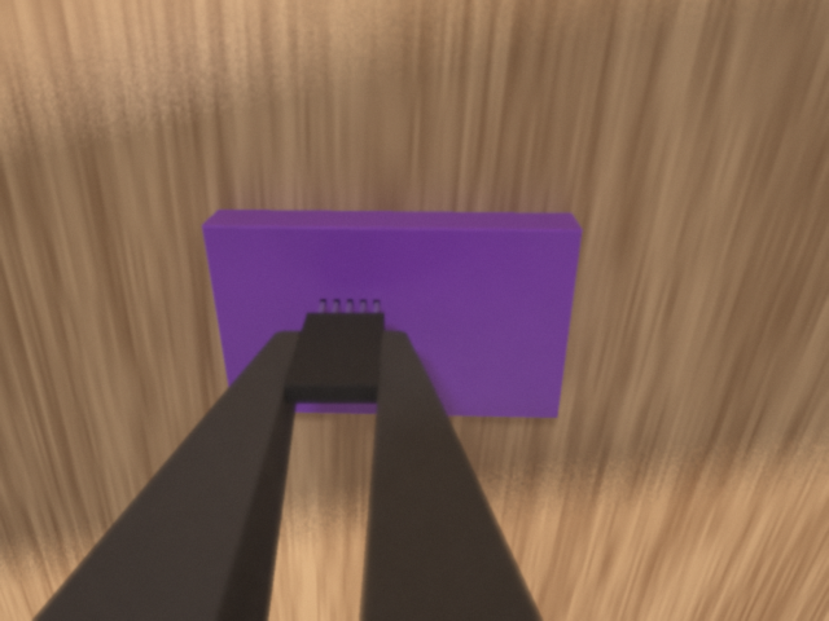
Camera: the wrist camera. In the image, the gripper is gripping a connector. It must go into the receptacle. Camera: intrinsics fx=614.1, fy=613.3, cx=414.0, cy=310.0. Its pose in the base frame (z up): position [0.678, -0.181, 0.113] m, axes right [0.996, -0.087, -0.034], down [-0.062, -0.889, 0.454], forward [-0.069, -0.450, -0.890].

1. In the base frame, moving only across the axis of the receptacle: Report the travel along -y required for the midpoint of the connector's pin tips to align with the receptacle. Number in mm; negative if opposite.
0
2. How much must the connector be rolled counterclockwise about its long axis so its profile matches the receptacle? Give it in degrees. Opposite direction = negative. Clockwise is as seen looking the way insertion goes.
0
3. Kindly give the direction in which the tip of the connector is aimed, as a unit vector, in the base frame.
[-0.03, 0.02, -1.00]
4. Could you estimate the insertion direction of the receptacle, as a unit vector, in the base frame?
[0.00, 0.00, -1.00]
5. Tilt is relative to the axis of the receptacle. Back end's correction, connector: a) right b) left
b
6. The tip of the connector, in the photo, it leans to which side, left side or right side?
left
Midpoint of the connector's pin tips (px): x=349, y=303
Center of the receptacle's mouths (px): x=350, y=302
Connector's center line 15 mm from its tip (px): x=341, y=344
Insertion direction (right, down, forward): [0.03, -0.45, 0.89]
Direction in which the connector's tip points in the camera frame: [0.00, -0.47, 0.89]
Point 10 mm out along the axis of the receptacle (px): x=342, y=328
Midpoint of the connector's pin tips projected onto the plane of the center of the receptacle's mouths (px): x=350, y=302
